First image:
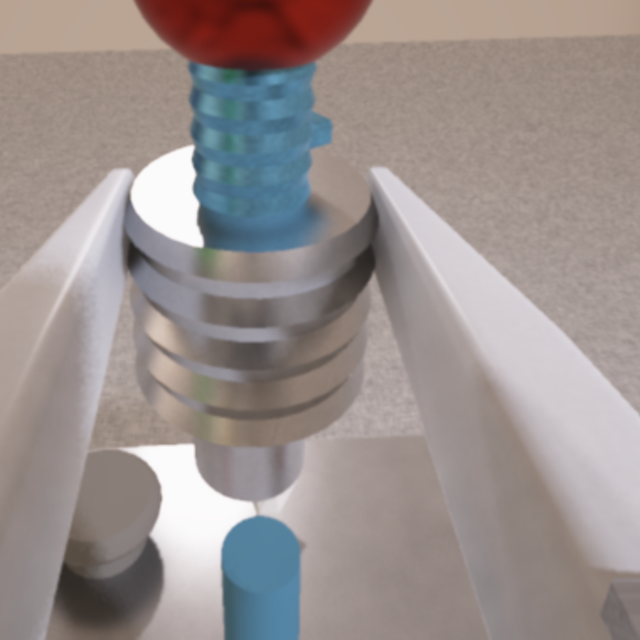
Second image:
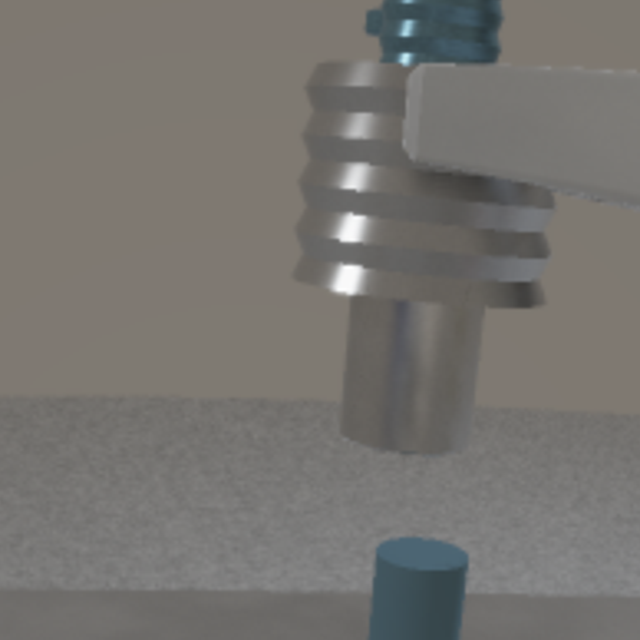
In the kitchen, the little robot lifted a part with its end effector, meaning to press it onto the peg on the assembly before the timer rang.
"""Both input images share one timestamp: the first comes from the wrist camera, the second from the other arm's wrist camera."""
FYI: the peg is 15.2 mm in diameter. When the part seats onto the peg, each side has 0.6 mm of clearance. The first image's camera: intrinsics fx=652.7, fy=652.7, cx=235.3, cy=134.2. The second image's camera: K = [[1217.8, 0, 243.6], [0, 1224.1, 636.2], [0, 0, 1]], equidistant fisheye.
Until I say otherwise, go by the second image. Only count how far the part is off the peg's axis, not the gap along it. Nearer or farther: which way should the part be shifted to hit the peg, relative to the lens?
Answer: Farther
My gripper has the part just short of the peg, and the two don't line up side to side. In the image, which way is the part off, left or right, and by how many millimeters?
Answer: Left, 5 mm
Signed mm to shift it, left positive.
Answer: -5 mm
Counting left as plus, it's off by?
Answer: 5 mm
